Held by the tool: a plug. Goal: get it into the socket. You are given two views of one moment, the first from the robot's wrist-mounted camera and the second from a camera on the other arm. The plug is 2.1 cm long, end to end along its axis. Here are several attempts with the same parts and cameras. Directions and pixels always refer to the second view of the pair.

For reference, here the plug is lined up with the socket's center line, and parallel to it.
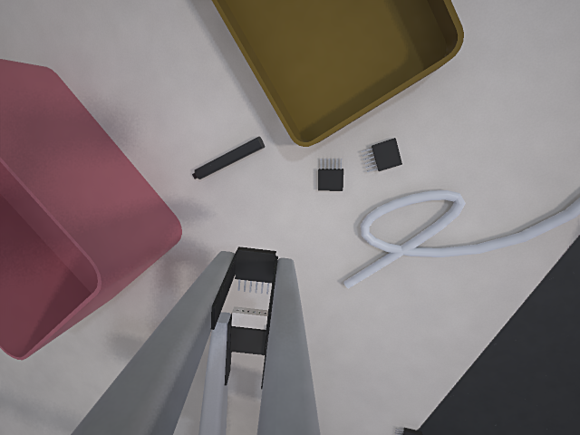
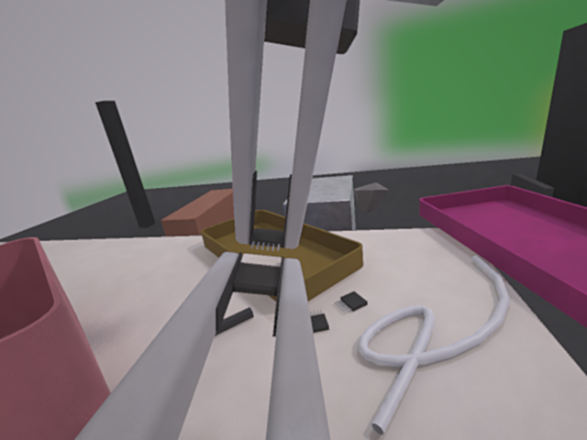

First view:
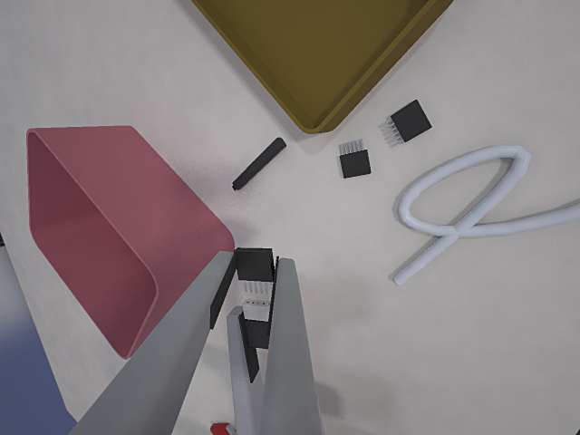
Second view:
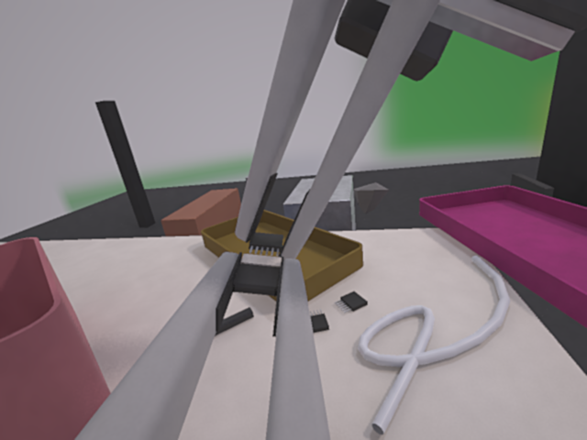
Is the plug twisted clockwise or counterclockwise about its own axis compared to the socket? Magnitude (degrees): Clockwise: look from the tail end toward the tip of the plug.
0 deg
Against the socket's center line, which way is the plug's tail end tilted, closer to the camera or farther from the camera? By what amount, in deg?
0 deg
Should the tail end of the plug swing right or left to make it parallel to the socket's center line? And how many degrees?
0 deg
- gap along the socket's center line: 0.0052 m

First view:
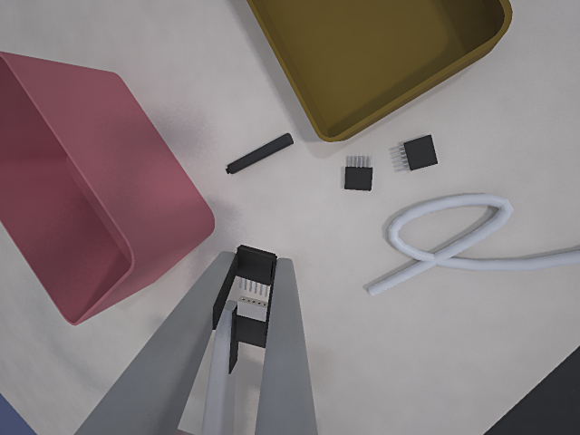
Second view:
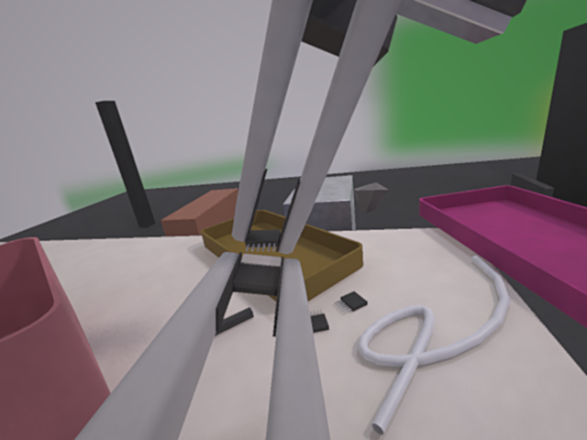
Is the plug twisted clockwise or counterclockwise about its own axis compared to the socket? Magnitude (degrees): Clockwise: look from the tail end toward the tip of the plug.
7 deg clockwise
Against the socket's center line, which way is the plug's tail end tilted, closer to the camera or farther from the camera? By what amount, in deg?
0 deg
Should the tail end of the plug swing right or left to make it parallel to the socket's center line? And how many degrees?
0 deg
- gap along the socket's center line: 0.0061 m

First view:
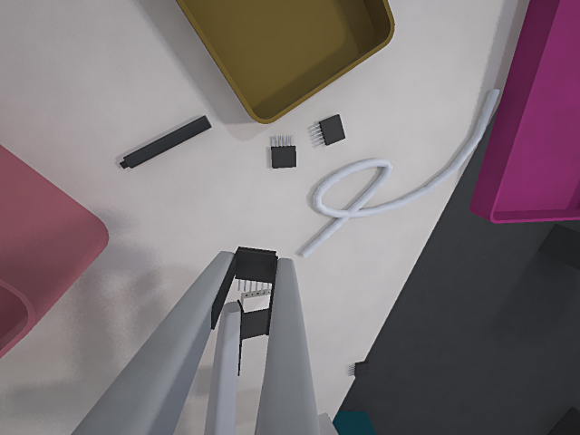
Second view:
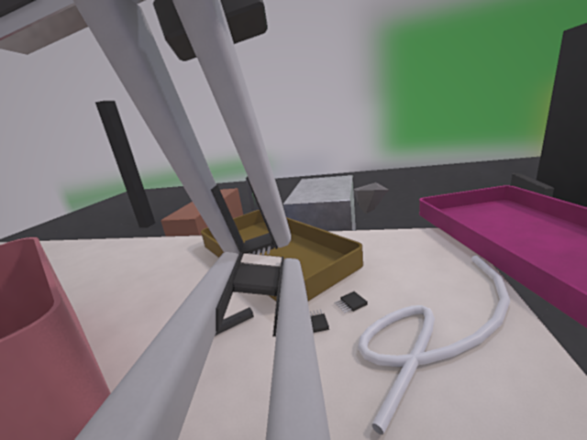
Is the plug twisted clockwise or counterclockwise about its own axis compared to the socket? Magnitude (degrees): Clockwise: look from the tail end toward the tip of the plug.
26 deg clockwise
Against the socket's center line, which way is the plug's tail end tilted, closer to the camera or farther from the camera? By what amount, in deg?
0 deg
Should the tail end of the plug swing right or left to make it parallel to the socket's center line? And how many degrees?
0 deg
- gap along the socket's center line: 0.0011 m

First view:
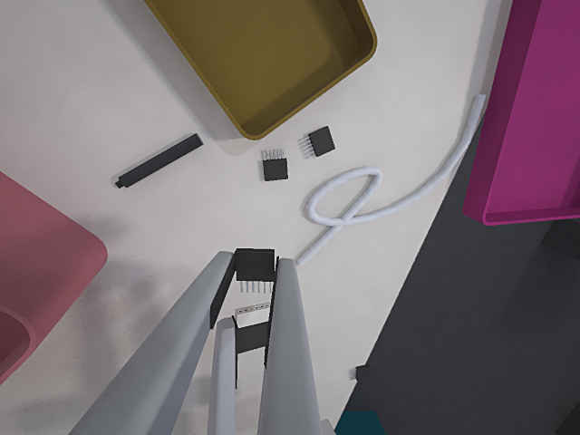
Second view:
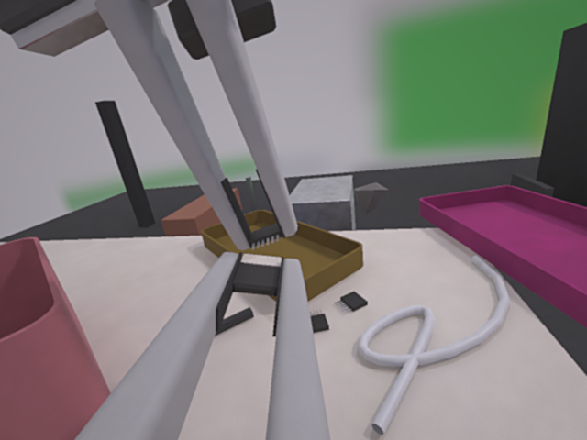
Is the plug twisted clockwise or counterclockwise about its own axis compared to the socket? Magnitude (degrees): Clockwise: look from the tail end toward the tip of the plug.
26 deg clockwise
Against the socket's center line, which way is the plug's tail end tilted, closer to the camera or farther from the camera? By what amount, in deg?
2 deg farther
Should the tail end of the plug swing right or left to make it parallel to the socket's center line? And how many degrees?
3 deg right
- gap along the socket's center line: 0.0103 m
